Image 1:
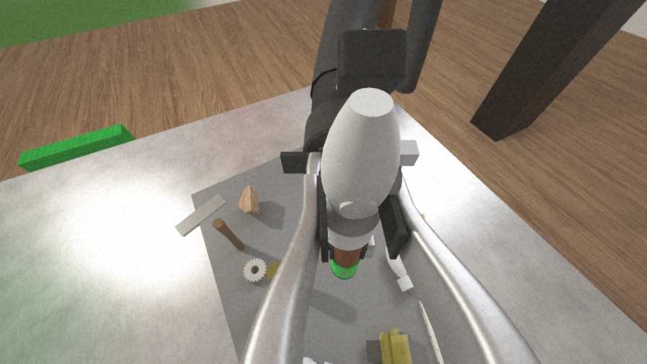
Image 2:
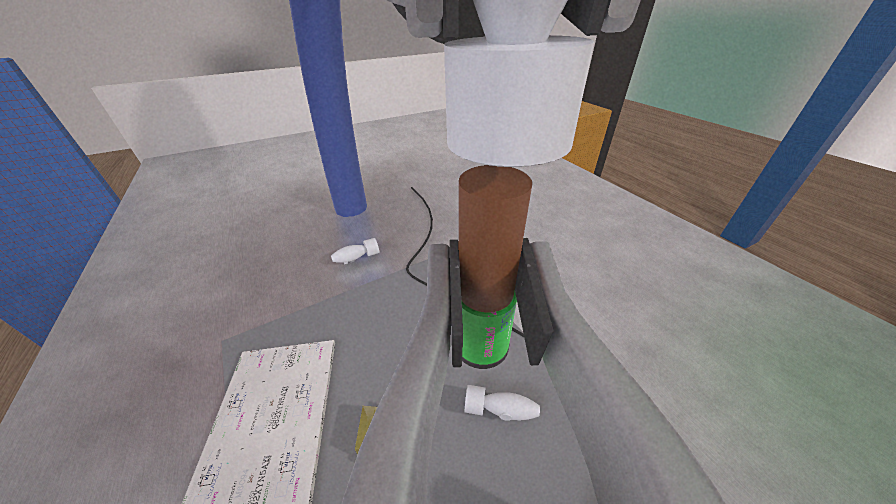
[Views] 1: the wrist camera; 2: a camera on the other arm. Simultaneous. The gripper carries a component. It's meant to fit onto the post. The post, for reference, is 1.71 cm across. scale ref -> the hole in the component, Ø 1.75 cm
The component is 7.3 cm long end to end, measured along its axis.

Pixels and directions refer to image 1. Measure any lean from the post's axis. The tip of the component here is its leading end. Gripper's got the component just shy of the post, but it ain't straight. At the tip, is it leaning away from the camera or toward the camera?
Away
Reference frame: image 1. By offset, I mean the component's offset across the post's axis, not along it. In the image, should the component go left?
No
